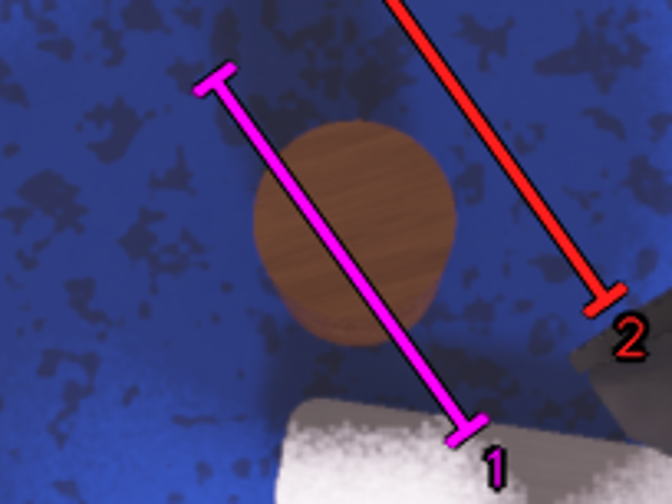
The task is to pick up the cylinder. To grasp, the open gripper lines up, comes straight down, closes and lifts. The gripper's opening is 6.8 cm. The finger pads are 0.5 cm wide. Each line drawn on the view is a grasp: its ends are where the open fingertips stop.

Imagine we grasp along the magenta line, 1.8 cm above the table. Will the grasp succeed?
Yes.
